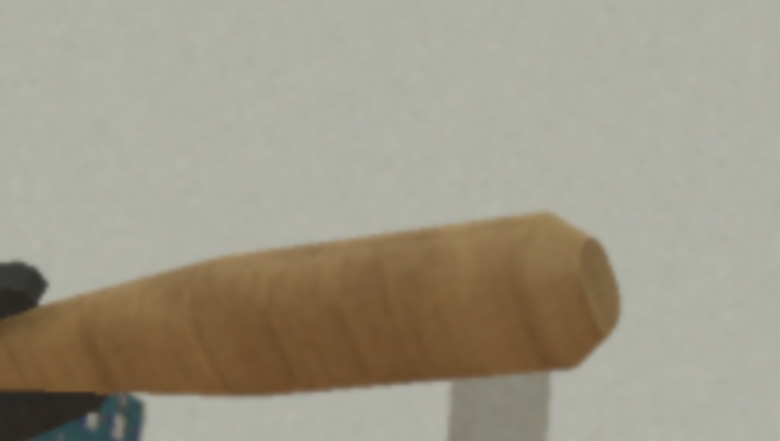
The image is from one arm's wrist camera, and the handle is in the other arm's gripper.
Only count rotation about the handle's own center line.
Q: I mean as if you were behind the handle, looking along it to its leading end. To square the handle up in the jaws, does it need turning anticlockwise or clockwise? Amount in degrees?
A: 9° clockwise

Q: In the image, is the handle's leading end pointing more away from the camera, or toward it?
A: Toward

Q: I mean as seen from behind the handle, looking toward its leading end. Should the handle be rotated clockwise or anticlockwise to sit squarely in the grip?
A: Clockwise

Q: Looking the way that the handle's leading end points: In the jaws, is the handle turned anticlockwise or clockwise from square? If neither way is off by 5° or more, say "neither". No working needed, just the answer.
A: Anticlockwise

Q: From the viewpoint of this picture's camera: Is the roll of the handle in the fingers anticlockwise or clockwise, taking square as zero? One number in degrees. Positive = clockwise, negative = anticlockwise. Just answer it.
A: 9
